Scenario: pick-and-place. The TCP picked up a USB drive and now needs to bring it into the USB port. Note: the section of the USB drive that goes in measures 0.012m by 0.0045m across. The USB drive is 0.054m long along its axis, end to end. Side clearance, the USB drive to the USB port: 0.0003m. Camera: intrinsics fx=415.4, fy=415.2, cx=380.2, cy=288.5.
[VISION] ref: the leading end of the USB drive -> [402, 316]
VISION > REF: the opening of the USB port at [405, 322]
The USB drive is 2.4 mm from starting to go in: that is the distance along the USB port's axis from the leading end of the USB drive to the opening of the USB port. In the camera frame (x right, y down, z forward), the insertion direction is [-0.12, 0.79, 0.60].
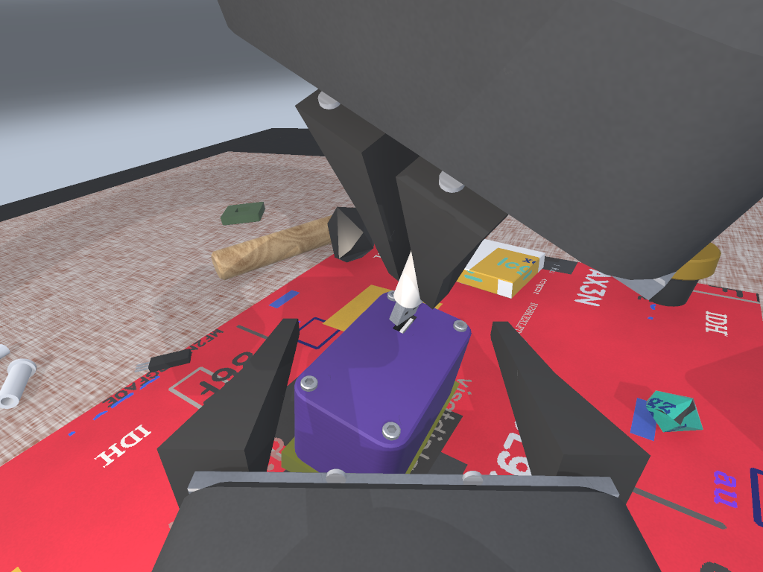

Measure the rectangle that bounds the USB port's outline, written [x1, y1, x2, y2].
[392, 312, 417, 333]

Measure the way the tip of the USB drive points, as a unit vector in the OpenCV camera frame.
[-0.26, 0.70, 0.67]

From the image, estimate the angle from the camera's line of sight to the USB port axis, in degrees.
49°

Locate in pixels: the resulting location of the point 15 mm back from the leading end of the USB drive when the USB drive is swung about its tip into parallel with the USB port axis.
[408, 286]

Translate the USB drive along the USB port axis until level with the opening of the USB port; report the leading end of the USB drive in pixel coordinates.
[401, 320]

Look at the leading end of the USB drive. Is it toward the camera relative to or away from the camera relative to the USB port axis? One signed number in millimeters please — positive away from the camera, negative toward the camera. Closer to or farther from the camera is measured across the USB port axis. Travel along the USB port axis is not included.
0.5

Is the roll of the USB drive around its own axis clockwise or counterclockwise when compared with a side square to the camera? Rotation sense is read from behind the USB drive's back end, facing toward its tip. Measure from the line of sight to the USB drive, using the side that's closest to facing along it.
Clockwise

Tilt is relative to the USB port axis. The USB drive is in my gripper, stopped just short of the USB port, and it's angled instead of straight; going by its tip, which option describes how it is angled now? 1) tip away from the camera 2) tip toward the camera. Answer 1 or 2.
1

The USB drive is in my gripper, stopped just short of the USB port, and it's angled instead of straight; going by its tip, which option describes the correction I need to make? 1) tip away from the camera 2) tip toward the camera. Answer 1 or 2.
2

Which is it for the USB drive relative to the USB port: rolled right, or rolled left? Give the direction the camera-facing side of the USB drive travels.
Left

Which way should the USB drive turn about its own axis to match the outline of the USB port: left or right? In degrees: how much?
Right, 12°

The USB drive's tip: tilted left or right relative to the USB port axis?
Left

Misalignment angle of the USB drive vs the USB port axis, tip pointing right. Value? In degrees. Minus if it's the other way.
-9

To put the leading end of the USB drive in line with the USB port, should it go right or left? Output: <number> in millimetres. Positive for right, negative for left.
1.6
